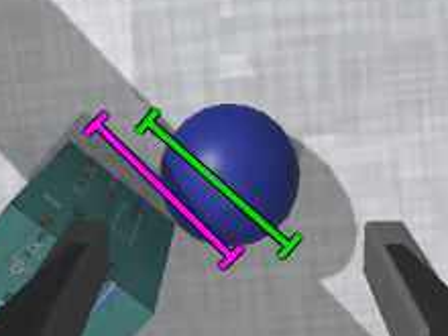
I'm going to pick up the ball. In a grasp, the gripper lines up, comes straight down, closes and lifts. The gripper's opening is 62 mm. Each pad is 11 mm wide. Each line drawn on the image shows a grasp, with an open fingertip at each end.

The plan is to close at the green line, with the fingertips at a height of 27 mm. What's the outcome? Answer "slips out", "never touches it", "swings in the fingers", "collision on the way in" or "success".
success
